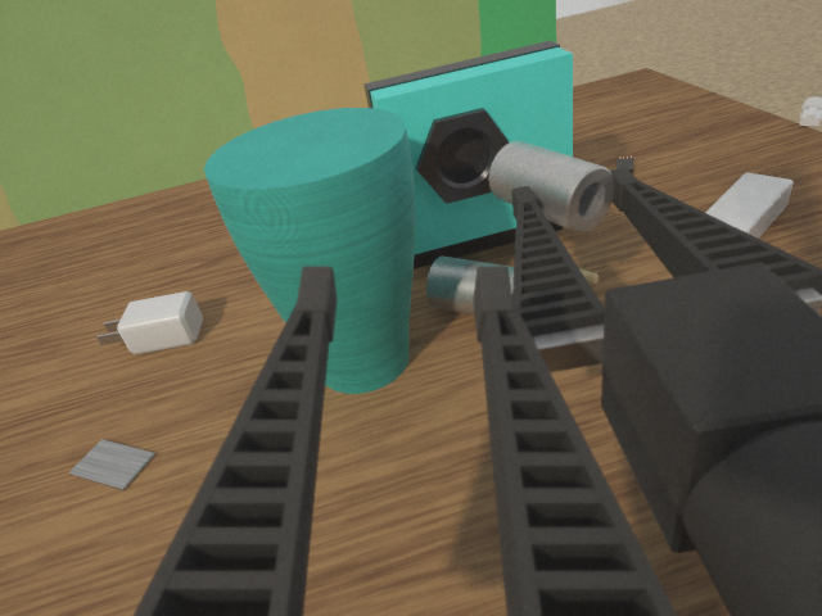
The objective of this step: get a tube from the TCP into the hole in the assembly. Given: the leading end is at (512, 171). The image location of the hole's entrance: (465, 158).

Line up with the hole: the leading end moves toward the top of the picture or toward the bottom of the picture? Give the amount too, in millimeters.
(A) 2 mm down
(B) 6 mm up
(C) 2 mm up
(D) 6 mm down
D
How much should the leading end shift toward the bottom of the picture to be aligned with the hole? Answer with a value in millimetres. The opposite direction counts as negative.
6
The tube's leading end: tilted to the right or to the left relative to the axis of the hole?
Left
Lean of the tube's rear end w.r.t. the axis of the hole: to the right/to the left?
Right
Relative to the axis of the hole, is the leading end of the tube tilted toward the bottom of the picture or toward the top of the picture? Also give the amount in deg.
3° down
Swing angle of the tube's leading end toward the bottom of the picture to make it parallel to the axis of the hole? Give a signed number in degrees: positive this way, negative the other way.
-3
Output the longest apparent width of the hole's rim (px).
56
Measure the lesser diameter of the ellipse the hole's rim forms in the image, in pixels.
49
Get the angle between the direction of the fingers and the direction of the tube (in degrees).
29
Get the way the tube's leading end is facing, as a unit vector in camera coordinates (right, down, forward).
[-0.55, -0.41, 0.73]
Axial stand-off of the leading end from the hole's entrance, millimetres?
38 mm
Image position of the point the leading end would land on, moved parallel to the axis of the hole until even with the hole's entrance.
(486, 146)
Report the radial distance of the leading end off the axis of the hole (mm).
13
